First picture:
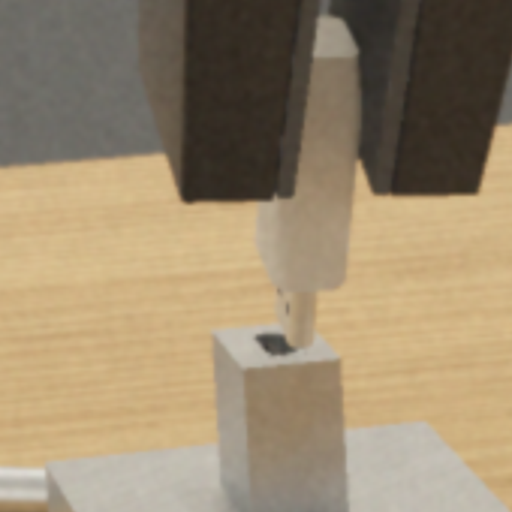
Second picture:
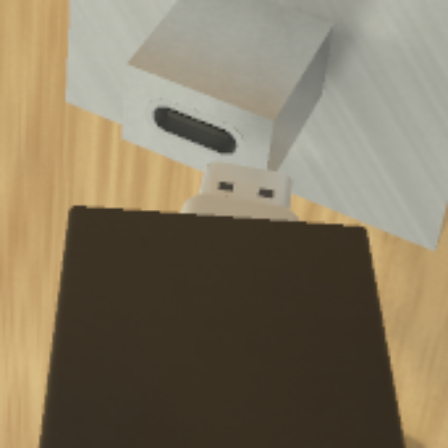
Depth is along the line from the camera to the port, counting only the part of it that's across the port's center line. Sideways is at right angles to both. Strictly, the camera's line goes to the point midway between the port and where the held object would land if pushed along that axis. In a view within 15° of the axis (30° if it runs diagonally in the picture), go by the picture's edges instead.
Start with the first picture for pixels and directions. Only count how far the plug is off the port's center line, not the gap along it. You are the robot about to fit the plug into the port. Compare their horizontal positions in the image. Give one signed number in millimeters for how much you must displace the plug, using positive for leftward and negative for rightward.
+1.8 mm
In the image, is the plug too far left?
No
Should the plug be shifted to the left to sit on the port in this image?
Yes
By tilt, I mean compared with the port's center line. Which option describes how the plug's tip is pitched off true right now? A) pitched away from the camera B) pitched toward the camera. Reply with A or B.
A
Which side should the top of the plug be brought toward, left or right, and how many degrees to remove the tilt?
Left, 7°
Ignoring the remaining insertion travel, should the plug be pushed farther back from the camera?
Yes.
